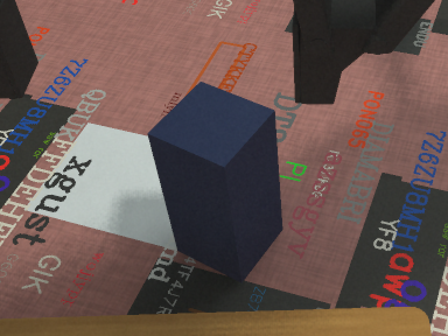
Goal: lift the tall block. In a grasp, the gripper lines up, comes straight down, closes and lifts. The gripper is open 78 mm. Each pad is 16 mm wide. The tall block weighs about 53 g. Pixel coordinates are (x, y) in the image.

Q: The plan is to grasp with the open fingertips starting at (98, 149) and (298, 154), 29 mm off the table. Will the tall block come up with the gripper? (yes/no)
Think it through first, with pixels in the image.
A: Way in: clear.
The fingers overlap it by 35 mm from their tips.
They only catch its edge, so the first finger pushes it aside.
Answer: no
